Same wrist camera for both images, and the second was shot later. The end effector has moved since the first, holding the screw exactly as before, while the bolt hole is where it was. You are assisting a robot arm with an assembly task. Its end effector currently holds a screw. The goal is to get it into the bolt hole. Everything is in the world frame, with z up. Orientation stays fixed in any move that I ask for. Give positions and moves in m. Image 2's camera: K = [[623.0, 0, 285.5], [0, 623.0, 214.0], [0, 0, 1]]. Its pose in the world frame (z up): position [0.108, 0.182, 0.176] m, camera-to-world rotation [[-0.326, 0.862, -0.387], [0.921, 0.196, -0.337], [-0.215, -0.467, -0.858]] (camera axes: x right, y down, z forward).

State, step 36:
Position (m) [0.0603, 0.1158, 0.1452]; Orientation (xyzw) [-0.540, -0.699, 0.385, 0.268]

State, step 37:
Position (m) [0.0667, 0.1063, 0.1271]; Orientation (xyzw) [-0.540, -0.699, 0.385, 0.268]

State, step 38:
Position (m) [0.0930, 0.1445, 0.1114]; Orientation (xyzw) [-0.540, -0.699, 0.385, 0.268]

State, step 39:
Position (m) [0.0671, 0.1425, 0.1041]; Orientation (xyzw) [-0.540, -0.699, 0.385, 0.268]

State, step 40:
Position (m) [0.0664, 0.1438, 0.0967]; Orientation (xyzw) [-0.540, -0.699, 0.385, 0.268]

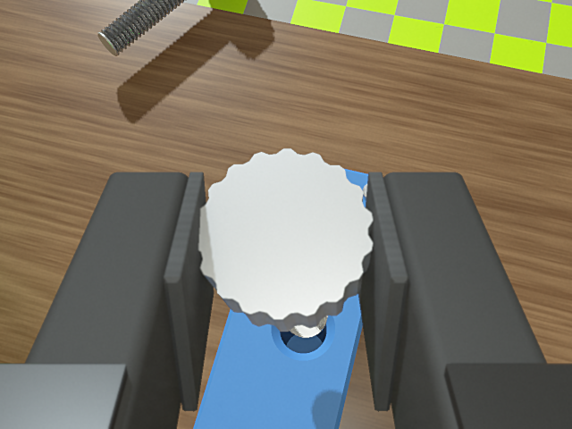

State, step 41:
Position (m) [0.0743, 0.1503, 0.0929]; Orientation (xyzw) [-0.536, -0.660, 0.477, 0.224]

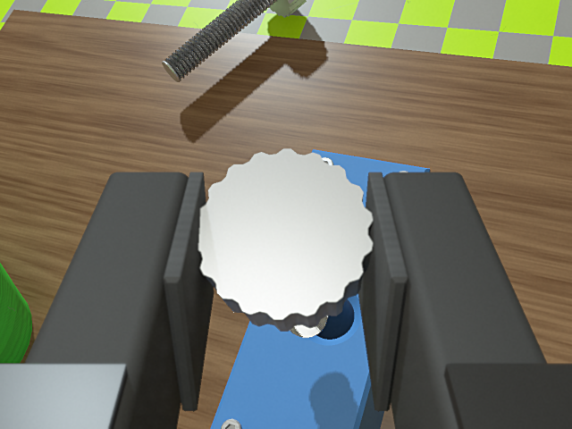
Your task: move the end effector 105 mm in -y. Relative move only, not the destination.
[0.0000, -0.1050, 0.0000]
